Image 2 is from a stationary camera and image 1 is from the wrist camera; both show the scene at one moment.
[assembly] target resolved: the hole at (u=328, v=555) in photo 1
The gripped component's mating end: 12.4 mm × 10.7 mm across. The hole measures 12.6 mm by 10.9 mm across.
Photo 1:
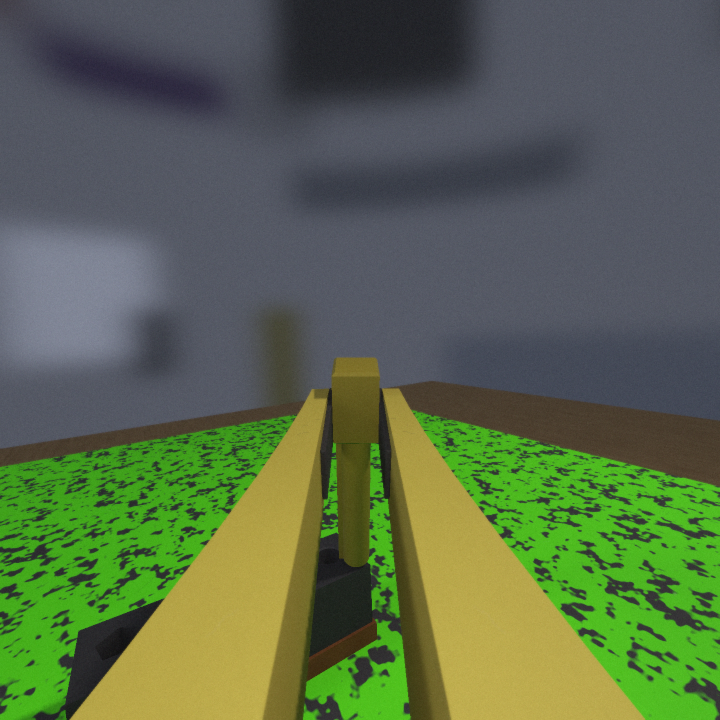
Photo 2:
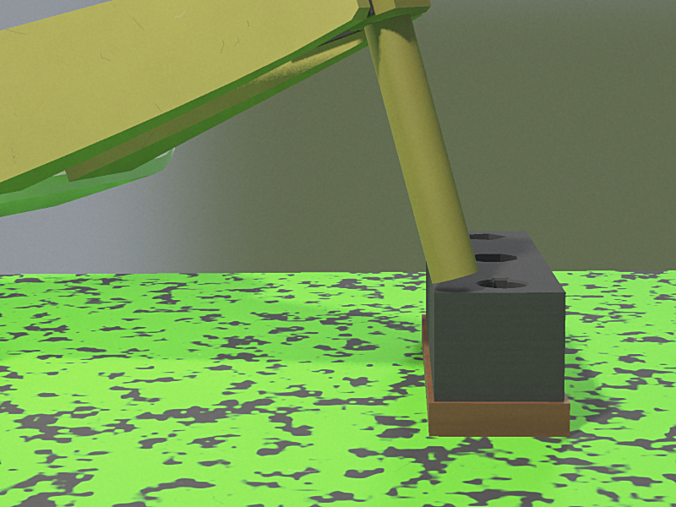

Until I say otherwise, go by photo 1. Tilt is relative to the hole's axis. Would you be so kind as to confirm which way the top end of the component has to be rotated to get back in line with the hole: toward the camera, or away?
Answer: Away
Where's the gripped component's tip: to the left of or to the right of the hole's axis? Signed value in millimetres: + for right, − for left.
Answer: 11.7
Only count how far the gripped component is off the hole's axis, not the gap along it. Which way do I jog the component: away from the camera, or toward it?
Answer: away
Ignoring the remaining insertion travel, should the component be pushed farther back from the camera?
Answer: Yes.
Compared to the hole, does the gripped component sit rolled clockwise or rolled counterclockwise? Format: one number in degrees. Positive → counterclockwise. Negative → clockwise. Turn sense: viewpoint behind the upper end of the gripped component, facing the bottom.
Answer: -32
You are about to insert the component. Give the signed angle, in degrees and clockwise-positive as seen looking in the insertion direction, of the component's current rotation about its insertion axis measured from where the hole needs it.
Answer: +32°
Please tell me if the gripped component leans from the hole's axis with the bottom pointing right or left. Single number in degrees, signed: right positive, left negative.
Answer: -1
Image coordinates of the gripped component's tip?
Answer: (356,555)
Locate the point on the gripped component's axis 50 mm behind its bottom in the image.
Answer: (355,453)
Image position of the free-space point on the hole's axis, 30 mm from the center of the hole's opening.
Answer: (324,487)
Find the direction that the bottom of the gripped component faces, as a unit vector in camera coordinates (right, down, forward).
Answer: [0.00, 0.93, 0.36]
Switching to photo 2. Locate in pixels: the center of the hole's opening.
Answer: (502,283)
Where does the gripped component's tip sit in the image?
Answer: (455,277)
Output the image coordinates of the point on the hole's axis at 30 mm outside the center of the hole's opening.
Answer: (503,151)
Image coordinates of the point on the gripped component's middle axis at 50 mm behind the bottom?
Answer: (397,59)
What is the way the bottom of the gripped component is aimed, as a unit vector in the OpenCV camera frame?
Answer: [0.26, 0.97, 0.02]
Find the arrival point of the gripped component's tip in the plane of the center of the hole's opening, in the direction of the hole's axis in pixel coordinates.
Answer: (455,289)
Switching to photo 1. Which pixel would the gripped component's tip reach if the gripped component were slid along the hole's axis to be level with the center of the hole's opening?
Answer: (356,562)
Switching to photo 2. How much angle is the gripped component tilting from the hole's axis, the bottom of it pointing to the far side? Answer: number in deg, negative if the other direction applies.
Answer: -6
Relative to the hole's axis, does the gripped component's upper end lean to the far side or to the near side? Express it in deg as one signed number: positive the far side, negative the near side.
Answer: 6
